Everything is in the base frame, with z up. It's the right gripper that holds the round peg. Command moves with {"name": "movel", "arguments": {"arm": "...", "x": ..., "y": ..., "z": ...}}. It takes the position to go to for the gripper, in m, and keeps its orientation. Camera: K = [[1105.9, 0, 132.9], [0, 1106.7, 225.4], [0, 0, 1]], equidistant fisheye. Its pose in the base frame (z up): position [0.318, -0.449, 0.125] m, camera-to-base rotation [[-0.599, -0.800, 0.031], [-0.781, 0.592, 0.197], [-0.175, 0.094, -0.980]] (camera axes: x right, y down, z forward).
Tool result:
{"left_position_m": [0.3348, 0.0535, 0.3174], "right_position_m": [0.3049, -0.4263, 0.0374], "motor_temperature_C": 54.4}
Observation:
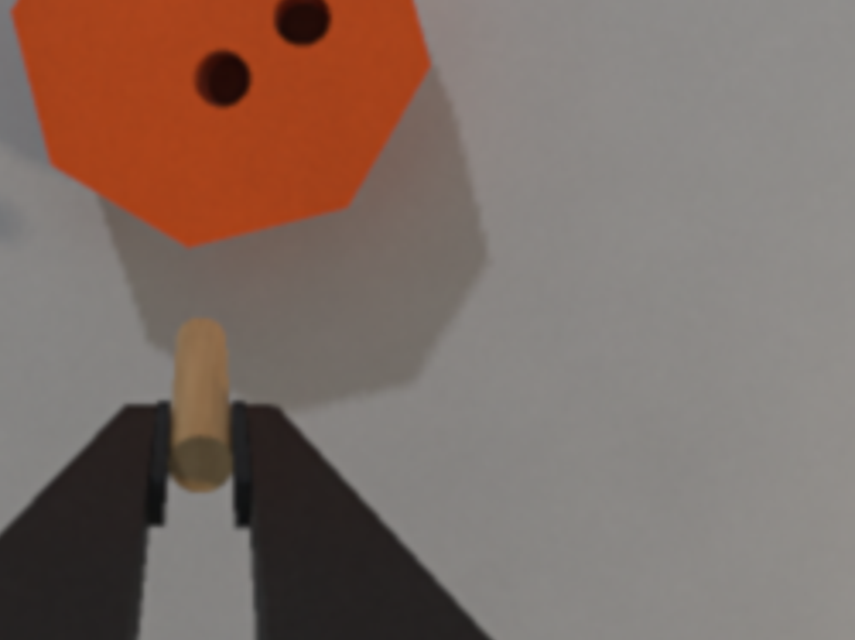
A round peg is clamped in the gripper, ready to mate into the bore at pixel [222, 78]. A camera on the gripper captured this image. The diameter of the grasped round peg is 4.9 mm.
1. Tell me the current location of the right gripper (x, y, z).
[0.3049, -0.4263, 0.0374]
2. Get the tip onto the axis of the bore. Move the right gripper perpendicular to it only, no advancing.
{"name": "movel", "arguments": {"arm": "right", "x": 0.3243, "y": -0.4432, "z": 0.0374}}
